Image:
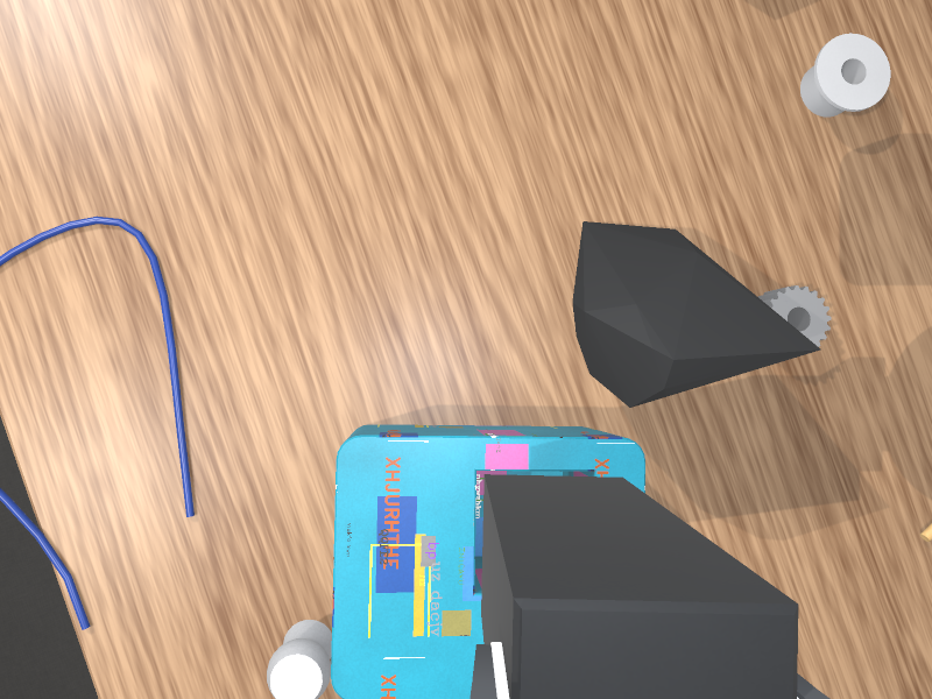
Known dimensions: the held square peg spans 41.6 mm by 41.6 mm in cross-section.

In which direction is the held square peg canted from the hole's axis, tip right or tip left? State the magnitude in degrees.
Right, 4 deg
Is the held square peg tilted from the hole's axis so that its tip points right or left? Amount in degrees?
Right, 4 deg
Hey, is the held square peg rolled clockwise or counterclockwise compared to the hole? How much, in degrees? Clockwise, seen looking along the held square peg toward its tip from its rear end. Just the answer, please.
0 deg
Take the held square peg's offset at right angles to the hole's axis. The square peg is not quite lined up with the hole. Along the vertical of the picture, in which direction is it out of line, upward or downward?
Upward
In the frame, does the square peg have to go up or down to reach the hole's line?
It has to go down in the frame.
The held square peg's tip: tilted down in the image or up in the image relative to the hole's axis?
Up
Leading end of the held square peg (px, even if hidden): (551, 544)
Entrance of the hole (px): (535, 532)
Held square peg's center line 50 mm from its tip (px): (582, 605)
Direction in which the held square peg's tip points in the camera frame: [-0.01, 0.01, 1.00]
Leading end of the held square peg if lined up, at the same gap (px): (556, 556)
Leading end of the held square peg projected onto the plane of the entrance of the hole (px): (531, 521)
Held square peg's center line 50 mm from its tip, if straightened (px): (599, 598)
